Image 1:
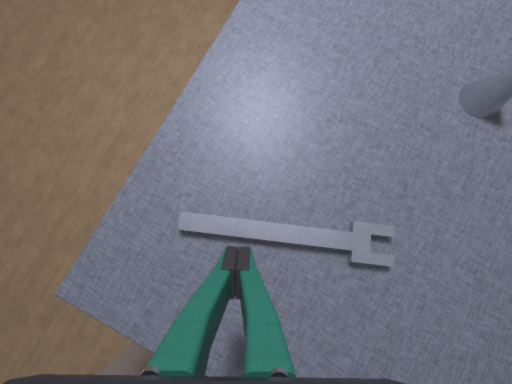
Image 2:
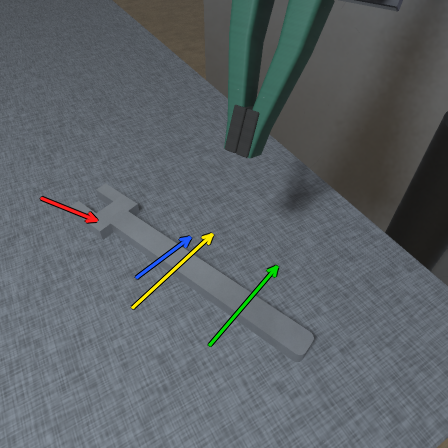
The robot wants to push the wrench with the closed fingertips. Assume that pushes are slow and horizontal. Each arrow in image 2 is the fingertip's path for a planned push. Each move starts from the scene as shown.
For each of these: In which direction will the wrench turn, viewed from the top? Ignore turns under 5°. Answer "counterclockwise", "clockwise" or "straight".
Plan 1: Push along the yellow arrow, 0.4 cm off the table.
counterclockwise
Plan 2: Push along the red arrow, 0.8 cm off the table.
straight
